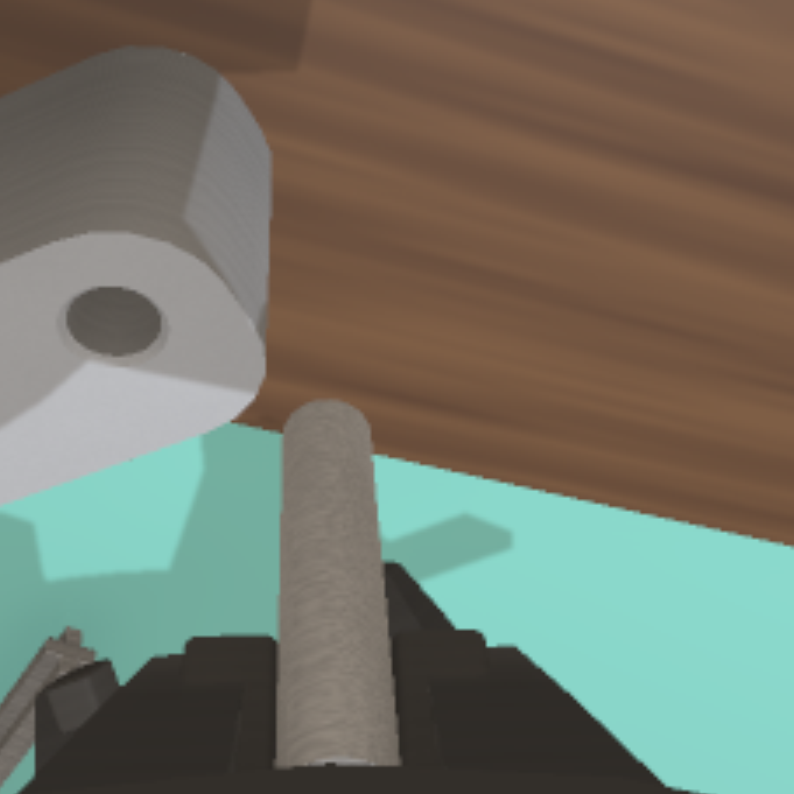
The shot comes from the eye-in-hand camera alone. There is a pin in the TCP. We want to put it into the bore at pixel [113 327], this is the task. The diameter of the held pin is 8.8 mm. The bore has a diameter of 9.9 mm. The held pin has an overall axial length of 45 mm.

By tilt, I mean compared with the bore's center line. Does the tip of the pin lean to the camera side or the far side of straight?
It leans to the far side, by 15.0°.

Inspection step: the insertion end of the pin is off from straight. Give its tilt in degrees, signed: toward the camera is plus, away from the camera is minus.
-15.0°

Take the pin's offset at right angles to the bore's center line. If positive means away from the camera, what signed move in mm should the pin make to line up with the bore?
-2.4 mm

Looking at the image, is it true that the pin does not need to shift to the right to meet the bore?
Yes
